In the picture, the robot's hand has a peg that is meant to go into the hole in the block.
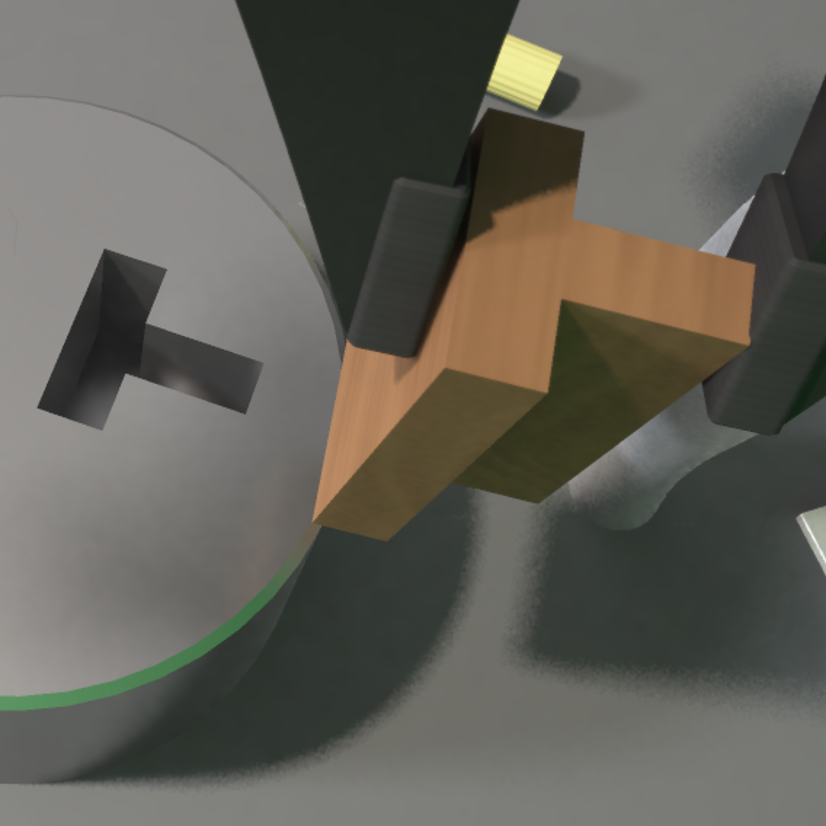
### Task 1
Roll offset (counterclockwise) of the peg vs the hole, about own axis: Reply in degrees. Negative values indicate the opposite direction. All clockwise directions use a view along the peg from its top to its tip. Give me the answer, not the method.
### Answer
7
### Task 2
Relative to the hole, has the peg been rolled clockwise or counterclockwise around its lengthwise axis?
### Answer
counterclockwise
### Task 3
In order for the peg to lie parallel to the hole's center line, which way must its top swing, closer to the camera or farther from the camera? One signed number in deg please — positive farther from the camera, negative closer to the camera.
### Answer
4
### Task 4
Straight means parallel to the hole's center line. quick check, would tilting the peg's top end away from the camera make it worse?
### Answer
no
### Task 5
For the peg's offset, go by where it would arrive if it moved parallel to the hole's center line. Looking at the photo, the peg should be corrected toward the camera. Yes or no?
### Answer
No
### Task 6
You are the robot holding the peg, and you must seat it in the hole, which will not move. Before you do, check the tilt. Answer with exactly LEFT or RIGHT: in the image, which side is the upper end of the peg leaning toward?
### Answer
RIGHT
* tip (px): (437, 446)
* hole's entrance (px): (162, 357)
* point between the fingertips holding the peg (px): (557, 344)
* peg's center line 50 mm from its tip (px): (593, 286)
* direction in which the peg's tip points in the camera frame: [-0.09, 0.31, 0.95]
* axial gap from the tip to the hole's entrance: 19 mm
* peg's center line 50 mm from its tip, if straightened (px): (558, 237)
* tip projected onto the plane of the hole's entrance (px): (404, 502)
